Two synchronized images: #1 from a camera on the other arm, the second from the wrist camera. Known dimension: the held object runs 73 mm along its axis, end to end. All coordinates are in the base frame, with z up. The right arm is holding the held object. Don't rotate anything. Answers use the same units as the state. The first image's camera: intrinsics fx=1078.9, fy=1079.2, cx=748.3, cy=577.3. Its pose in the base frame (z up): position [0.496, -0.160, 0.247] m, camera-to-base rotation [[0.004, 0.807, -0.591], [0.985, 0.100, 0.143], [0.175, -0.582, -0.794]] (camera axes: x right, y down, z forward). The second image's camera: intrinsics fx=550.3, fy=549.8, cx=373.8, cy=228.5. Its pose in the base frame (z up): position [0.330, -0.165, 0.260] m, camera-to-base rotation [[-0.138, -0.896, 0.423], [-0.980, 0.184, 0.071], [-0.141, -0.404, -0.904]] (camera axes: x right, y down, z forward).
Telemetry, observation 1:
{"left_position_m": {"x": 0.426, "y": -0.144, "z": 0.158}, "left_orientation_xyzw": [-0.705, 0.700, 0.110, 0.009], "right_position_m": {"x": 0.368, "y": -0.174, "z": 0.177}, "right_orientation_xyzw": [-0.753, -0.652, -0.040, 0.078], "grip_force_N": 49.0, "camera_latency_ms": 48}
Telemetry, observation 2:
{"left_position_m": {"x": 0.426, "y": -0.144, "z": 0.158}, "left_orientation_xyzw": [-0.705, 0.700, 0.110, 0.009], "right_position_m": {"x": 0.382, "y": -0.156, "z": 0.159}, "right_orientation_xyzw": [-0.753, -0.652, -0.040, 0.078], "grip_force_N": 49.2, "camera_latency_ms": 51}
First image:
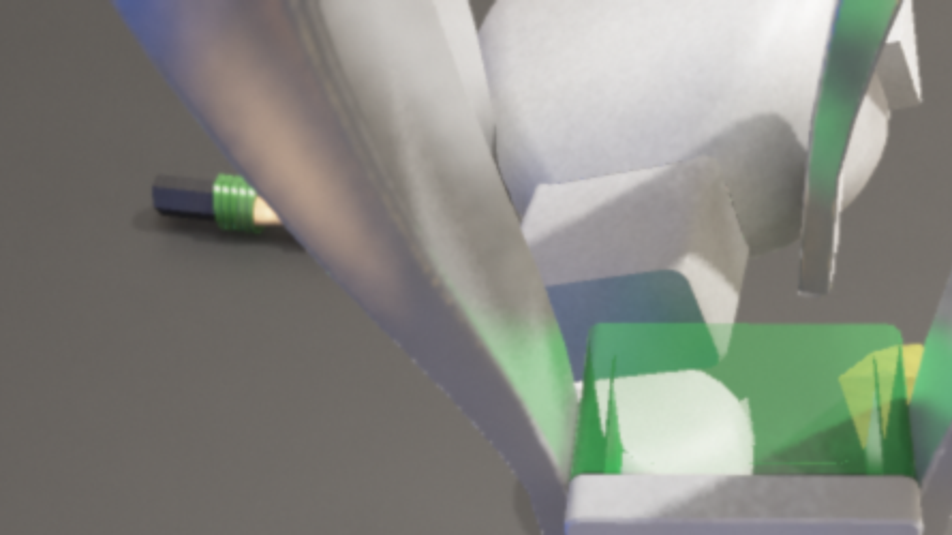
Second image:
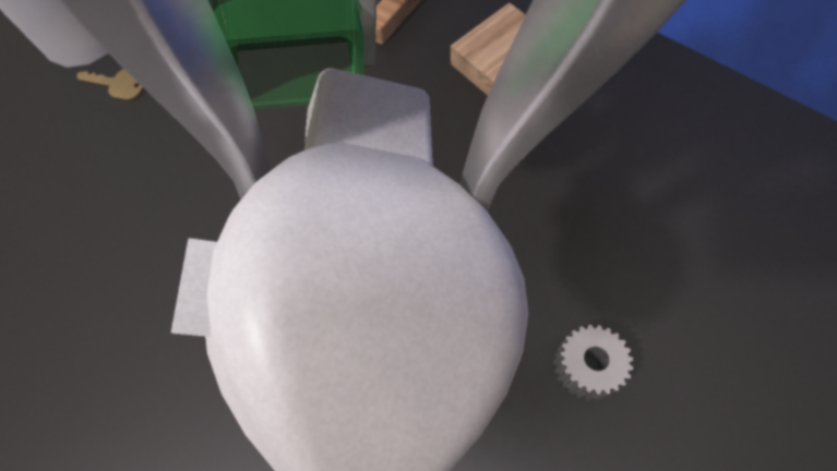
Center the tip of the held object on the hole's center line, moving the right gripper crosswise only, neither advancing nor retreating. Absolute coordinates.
{"x": 0.382, "y": -0.141, "z": 0.161}
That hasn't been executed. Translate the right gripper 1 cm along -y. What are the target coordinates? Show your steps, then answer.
Now at {"x": 0.382, "y": -0.156, "z": 0.159}
Move by {"x": 0.000, "y": -0.010, "z": 0.000}
x: 0.382 + 0.000 = 0.382
y: -0.156 - 0.010 = -0.166
z: 0.159 + 0.000 = 0.159
Answer: {"x": 0.382, "y": -0.166, "z": 0.159}
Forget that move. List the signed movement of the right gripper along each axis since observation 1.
{"x": 0.014, "y": 0.018, "z": -0.018}
